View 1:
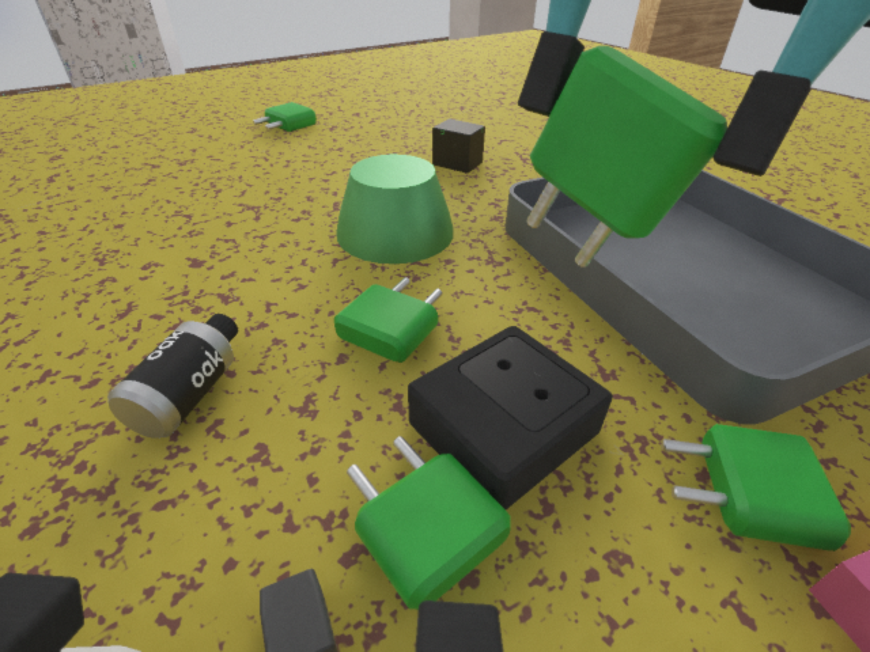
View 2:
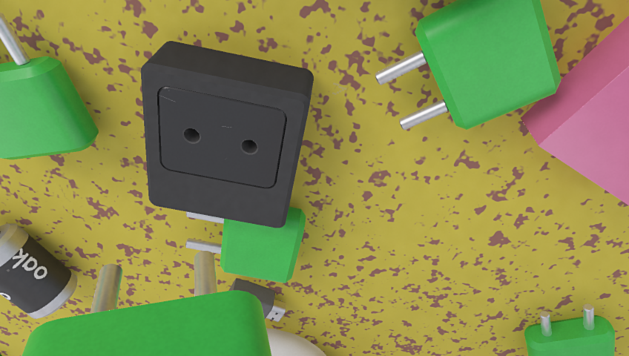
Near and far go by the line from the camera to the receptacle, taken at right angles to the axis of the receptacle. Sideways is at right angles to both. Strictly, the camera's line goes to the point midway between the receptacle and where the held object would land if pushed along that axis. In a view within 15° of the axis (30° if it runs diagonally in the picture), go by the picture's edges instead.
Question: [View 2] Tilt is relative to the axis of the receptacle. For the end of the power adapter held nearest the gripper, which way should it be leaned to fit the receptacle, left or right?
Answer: left
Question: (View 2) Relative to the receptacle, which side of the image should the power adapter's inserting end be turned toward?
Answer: Right
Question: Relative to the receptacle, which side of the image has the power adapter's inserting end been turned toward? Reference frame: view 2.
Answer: Left
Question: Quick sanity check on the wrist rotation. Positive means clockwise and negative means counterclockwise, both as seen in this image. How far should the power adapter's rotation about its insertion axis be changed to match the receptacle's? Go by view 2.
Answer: 9°
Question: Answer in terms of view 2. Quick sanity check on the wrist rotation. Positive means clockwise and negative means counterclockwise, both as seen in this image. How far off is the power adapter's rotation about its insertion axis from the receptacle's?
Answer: -9°
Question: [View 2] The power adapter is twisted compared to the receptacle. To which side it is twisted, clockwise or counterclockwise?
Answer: Counterclockwise
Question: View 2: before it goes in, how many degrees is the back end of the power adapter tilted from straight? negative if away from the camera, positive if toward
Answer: +14°
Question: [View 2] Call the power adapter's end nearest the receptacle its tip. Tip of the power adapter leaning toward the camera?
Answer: No
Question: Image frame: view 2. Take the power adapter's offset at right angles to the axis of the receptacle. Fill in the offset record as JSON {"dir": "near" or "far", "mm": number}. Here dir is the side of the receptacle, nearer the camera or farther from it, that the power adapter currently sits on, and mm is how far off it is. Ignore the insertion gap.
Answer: {"dir": "near", "mm": 3.9}
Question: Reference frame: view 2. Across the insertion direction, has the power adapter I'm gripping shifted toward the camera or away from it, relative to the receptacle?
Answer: It has shifted toward the camera.
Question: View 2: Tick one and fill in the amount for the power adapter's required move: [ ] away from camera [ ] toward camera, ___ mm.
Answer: Away from camera, 3.9 mm
